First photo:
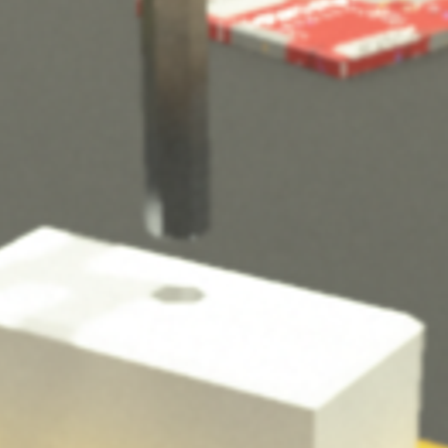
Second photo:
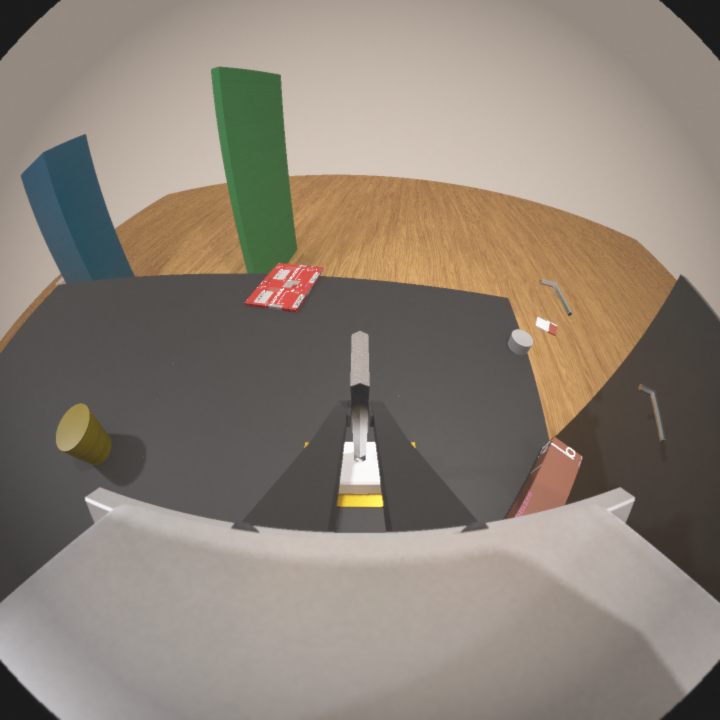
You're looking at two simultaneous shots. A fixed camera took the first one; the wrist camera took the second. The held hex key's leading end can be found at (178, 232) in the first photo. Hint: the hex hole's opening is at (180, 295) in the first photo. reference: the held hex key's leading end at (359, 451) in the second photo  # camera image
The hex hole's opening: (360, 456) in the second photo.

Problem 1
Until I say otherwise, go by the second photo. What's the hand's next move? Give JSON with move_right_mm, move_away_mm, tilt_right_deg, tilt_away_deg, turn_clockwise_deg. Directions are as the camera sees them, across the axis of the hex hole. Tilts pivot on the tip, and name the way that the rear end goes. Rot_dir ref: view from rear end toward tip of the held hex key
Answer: {"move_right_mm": 0.1, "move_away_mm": 0.0, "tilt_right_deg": 0, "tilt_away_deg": 0, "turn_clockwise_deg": 0}
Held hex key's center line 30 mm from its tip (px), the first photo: (174, 29)
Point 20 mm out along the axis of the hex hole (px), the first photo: (177, 168)
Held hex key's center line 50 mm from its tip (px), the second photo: (359, 414)
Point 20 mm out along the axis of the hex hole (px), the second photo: (360, 445)
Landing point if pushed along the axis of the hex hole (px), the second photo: (359, 456)
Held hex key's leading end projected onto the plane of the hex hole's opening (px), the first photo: (179, 294)
